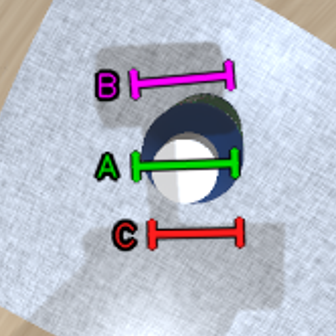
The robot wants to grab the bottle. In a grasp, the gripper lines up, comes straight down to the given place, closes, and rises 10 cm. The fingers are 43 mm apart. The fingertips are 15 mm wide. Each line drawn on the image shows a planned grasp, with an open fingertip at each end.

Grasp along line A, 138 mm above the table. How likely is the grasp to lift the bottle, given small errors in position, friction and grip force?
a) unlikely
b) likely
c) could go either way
b
